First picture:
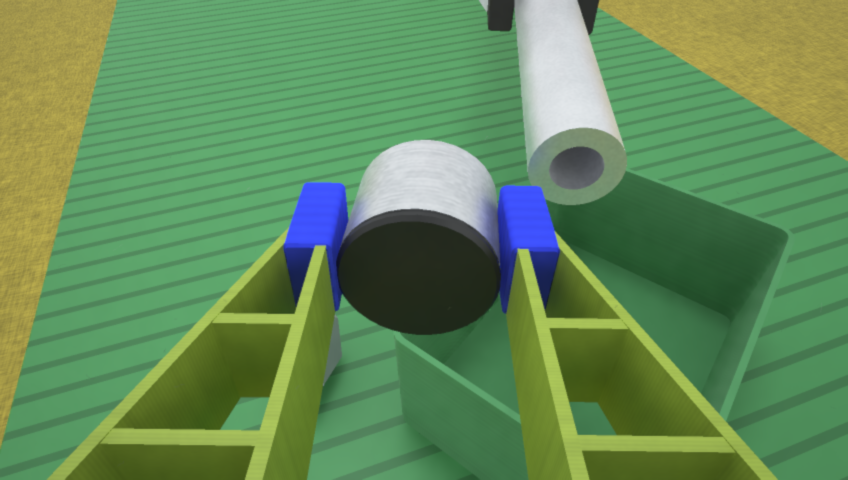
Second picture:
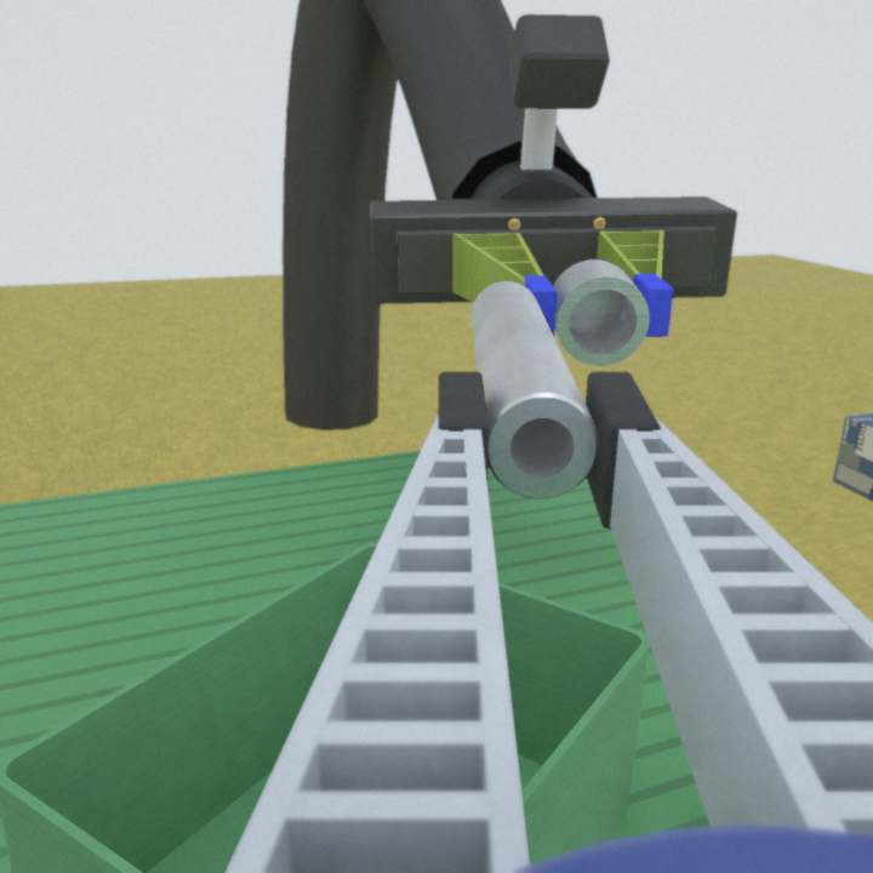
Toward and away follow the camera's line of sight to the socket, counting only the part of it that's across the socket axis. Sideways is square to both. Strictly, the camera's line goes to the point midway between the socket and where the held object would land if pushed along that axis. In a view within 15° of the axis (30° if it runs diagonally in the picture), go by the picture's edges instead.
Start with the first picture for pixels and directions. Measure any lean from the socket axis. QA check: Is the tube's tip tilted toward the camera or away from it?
The tip is tilted 4.7° away from the camera.

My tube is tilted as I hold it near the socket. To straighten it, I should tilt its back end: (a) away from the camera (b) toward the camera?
a

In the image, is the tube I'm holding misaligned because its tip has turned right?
No

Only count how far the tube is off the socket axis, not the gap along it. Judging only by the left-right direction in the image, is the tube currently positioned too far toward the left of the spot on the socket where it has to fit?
No
